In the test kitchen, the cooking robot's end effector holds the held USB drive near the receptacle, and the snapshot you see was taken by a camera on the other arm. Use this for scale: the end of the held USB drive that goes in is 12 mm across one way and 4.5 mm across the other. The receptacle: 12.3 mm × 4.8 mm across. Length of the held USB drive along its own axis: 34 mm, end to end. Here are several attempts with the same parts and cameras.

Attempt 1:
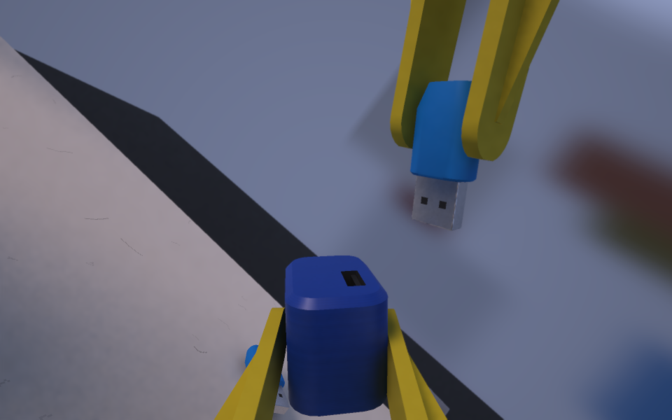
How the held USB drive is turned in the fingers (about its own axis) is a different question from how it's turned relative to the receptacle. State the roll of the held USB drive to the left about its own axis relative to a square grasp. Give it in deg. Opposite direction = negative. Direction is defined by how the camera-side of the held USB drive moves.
-1

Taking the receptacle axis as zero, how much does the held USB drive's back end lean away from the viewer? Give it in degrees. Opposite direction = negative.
-5
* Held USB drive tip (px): (435, 223)
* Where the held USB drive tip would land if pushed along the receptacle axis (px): (434, 280)

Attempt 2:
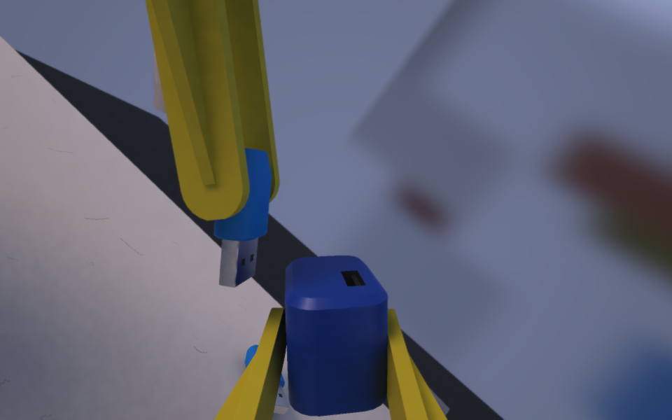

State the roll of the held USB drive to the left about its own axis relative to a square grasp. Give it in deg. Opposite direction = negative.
0

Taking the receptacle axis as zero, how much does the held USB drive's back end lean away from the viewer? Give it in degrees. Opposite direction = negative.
+1
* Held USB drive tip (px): (237, 279)
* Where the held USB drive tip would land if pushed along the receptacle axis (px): (238, 282)

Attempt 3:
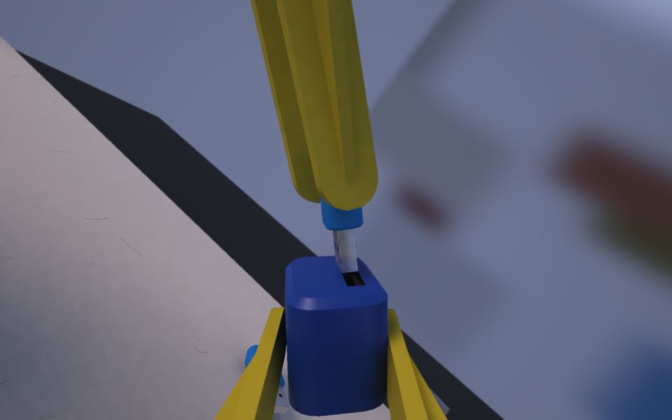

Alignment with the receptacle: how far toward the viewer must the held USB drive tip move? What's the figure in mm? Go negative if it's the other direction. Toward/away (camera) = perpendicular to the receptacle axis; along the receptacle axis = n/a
+4.4

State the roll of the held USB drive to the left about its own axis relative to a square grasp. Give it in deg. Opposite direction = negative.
+16

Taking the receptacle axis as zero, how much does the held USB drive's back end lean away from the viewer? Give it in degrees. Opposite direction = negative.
-1
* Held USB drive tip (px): (346, 266)
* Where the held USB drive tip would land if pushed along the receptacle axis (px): (346, 272)

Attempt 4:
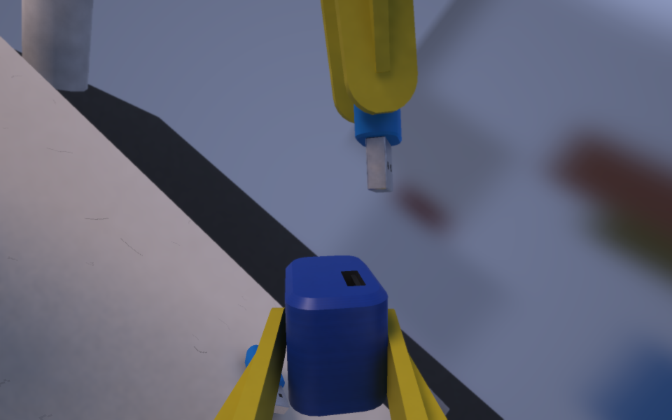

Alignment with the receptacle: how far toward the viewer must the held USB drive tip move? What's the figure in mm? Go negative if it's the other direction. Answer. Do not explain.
-5.5

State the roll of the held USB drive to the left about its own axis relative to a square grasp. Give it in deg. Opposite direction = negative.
+23

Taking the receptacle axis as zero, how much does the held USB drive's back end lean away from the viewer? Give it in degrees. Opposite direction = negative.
+9
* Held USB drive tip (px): (381, 191)
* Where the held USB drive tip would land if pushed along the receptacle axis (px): (380, 285)

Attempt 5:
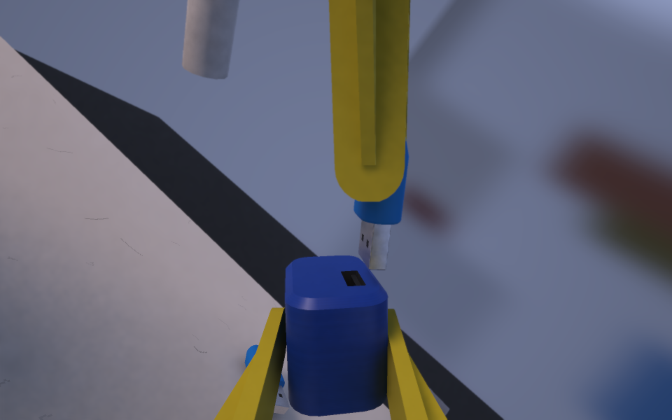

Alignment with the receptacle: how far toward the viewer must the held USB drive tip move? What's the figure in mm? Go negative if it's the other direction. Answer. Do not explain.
-1.5

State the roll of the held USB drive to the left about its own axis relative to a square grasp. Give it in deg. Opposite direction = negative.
-21

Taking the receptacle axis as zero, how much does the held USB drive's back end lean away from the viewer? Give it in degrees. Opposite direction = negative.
-3
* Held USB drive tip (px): (371, 261)
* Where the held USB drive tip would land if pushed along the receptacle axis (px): (371, 279)

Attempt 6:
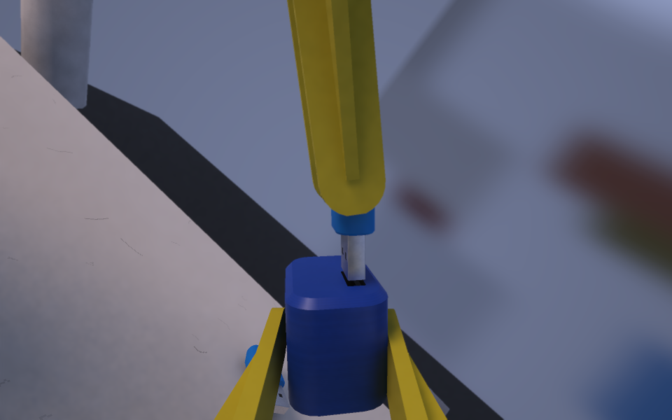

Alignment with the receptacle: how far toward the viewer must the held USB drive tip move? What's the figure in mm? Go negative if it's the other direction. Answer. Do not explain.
0.0

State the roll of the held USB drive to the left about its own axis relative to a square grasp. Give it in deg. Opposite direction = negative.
0

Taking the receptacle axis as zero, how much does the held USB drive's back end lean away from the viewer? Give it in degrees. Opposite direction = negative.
0
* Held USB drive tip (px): (352, 273)
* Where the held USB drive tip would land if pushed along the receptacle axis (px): (352, 277)

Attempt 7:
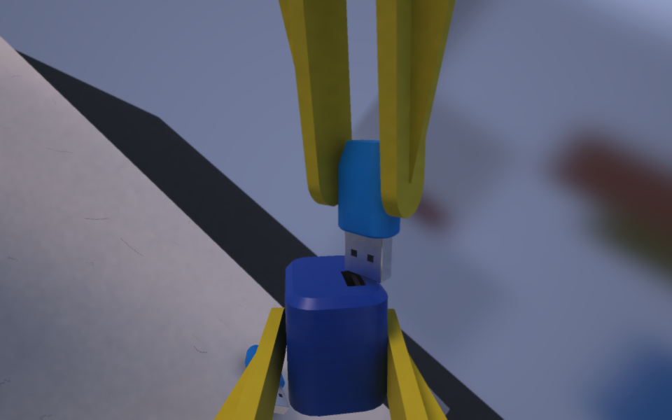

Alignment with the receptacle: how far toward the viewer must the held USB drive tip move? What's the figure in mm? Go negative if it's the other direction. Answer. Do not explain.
-2.3

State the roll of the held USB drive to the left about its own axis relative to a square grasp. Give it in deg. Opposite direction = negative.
+8

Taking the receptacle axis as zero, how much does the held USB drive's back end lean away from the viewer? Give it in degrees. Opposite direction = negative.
-6
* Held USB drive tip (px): (367, 273)
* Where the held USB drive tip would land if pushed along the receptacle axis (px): (367, 281)

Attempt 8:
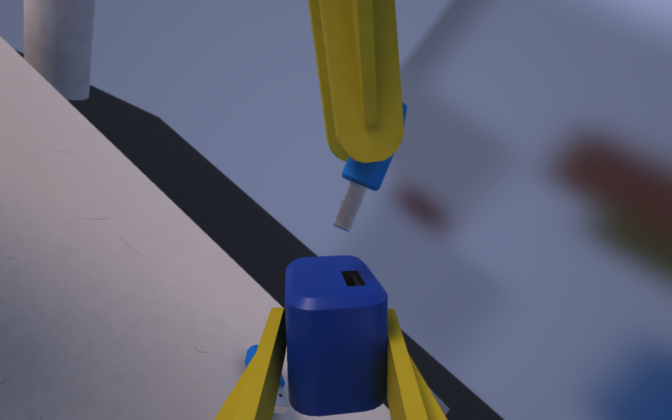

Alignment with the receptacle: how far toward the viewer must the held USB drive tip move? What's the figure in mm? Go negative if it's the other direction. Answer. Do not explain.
-0.3

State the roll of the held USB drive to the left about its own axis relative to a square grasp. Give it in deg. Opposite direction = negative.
+10

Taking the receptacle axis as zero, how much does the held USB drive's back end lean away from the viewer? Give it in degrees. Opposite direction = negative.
+5
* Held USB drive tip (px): (341, 226)
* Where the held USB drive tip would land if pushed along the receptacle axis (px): (342, 278)
